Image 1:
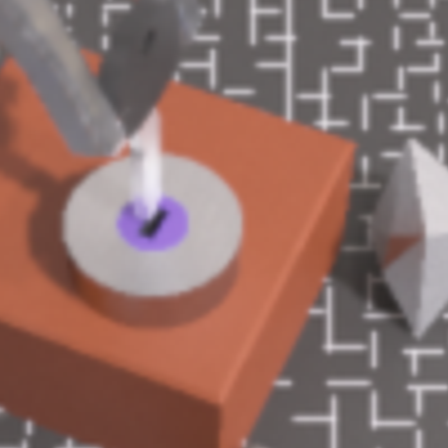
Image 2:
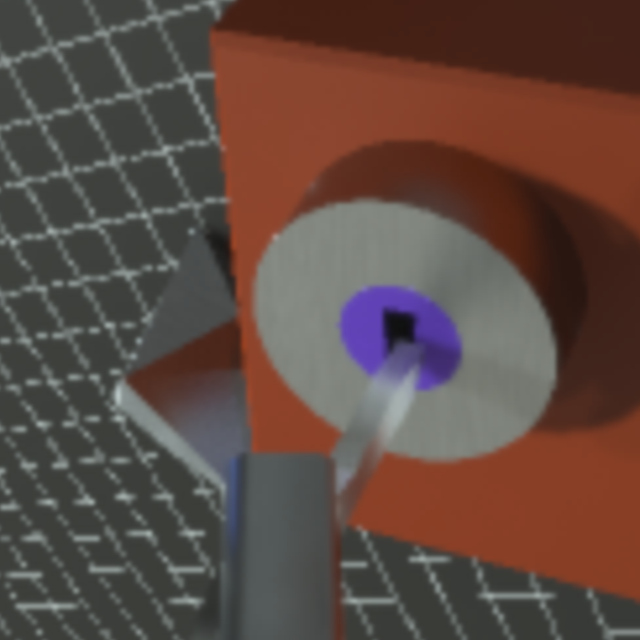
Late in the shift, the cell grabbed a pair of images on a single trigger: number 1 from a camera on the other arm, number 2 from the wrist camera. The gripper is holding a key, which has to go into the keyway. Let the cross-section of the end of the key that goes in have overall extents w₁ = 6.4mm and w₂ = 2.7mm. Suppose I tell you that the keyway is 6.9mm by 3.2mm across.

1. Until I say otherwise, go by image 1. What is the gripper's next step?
Roll the key 2.7° counterclockwise, as seen from its tail end. Move the key 1.3 mm right and 0.8 mm toward the camera. Then guide it straight in.
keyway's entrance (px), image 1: [153, 222]
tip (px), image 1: [145, 215]
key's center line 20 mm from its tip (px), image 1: [141, 137]
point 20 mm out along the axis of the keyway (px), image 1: [150, 146]
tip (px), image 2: [411, 351]
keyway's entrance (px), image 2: [400, 339]
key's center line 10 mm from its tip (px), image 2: [374, 418]
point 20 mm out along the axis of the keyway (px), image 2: [321, 477]
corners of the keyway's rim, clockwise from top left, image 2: [384, 307], [415, 314], [415, 370], [384, 363]
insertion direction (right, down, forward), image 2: [0.39, -0.71, 0.59]
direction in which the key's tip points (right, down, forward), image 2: [0.38, -0.71, 0.59]
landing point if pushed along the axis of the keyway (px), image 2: [415, 343]
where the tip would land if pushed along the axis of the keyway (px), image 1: [145, 219]
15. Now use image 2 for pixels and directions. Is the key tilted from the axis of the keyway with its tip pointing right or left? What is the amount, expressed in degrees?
0.3° left
